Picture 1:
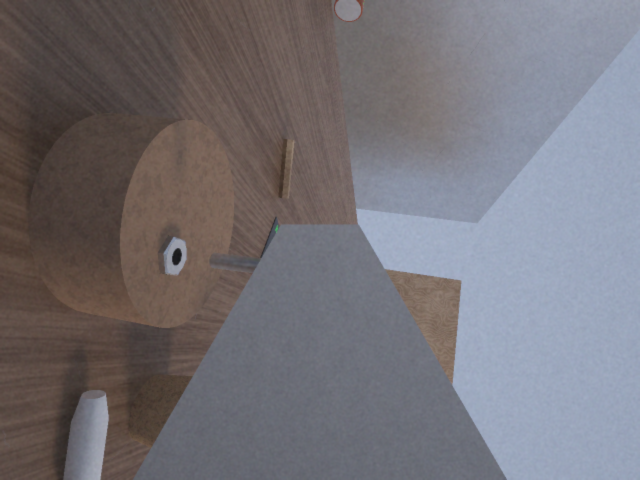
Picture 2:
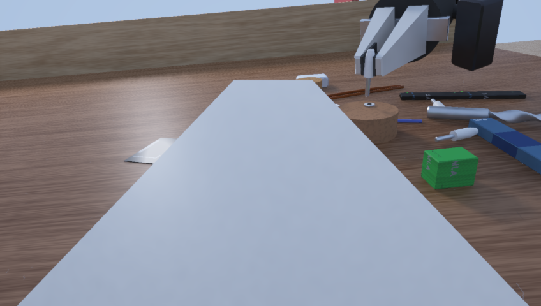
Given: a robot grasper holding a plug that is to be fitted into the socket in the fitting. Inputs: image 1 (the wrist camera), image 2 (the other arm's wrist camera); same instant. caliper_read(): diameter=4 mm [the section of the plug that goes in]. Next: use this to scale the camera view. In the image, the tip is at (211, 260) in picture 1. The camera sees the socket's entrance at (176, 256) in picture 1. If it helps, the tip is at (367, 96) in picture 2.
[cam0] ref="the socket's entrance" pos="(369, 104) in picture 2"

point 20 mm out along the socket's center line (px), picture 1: (251, 268)
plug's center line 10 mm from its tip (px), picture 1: (248, 264)
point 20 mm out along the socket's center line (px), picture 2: (370, 82)
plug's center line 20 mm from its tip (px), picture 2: (368, 74)
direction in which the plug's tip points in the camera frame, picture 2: [0.04, 0.90, 0.44]
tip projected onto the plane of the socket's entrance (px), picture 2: (366, 104)
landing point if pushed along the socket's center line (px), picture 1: (183, 255)

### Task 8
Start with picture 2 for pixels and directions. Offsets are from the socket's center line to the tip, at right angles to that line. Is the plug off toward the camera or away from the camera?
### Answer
toward the camera

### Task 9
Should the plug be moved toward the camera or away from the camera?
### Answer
away from the camera

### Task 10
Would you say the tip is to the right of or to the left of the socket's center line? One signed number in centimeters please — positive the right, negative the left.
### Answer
-0.2

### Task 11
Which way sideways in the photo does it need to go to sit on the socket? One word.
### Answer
right

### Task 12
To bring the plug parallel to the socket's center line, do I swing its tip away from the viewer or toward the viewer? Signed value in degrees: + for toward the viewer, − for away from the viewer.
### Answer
0.8

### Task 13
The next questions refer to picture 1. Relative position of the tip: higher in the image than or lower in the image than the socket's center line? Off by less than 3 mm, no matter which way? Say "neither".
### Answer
neither
